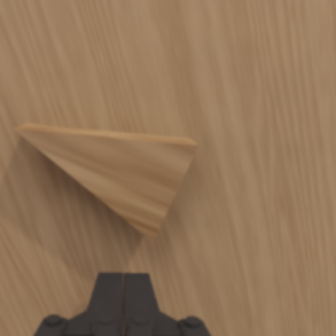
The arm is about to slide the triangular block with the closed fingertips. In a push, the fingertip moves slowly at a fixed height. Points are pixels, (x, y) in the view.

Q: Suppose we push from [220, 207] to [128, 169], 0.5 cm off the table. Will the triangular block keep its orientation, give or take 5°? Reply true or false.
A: true
